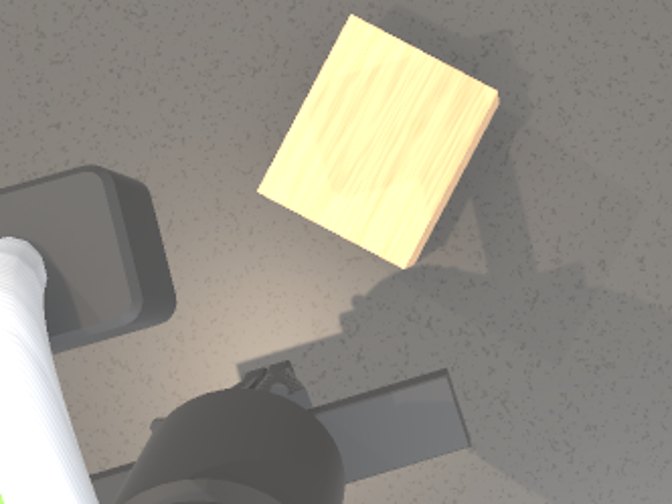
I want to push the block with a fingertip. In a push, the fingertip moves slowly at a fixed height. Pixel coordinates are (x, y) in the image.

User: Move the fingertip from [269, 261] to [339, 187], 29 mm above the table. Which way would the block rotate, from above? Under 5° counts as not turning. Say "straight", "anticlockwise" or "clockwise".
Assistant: straight
